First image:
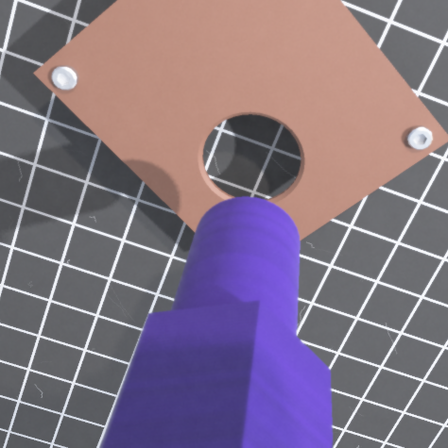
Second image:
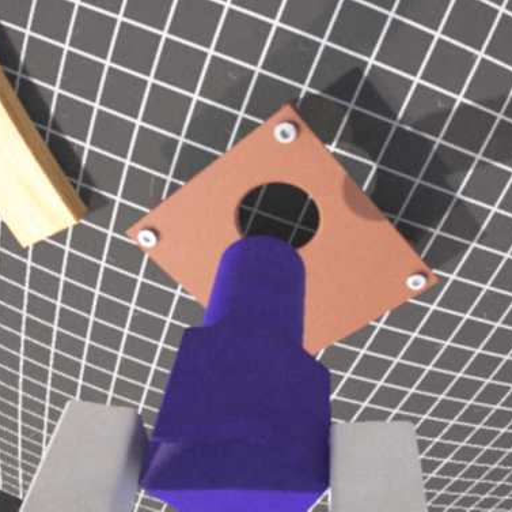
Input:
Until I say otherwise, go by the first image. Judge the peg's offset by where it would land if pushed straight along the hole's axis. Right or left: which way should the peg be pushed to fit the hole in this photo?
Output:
It should be pushed to the left.
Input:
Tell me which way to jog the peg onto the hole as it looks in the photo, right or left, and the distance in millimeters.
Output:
Left, 2.5 millimeters
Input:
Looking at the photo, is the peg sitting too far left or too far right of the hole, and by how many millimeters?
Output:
Too far right, 2.5 mm
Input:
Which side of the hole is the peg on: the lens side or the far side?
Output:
the far side
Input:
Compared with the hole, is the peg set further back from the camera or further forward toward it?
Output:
Further back
